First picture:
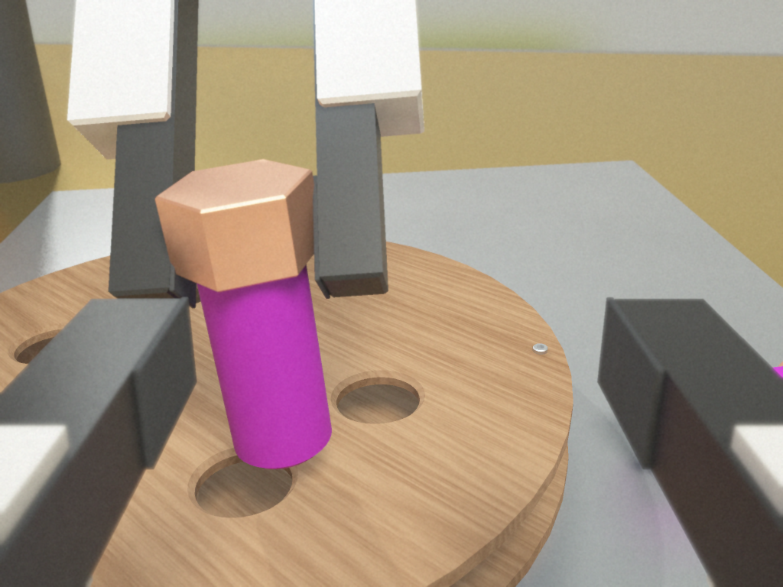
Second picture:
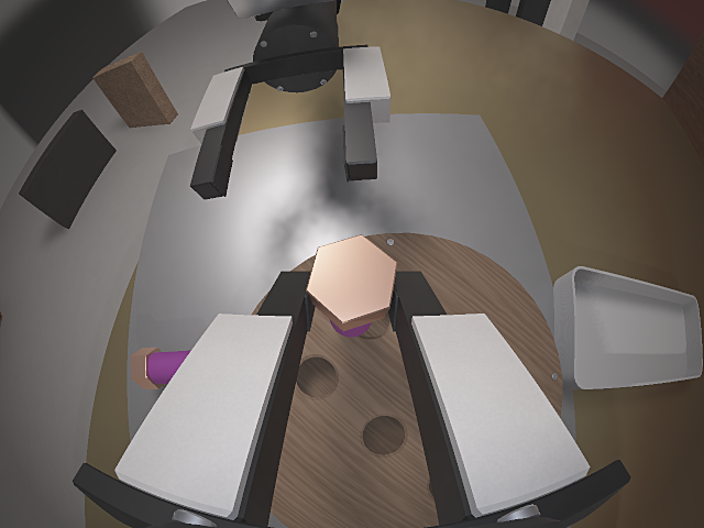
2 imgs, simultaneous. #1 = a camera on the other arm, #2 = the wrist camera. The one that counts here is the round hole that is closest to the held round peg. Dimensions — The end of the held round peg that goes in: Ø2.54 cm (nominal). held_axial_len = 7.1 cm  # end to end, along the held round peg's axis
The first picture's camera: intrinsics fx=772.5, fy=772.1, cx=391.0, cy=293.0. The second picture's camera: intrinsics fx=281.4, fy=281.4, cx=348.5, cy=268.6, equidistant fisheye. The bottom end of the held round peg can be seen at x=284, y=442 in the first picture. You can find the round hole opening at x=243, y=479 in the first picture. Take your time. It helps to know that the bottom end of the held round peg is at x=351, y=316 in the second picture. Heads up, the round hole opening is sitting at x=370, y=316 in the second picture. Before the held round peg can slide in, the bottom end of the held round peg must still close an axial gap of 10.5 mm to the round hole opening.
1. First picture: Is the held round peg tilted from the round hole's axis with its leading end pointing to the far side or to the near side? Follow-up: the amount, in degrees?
1° to the near side
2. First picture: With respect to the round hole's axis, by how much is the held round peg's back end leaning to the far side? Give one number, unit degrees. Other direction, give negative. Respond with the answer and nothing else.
1
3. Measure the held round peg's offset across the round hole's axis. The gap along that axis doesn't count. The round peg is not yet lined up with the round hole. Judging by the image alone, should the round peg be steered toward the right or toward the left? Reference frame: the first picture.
Toward the left
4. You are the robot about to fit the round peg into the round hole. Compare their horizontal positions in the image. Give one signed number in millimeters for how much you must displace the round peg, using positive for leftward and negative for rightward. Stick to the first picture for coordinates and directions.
+11.8 mm
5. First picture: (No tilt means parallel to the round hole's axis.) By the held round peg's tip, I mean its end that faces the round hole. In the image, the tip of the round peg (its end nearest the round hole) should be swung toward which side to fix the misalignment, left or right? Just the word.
left
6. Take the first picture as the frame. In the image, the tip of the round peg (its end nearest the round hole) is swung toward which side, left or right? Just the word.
right
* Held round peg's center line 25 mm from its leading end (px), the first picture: x=268, y=360
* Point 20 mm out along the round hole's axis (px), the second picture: x=371, y=309
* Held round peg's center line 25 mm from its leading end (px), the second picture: x=351, y=306
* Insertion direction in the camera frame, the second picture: [0.06, 0.36, 0.93]
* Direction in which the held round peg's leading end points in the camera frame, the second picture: [0.00, 0.36, 0.93]
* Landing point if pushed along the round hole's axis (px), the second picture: x=351, y=319
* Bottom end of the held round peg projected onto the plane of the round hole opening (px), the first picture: x=288, y=474
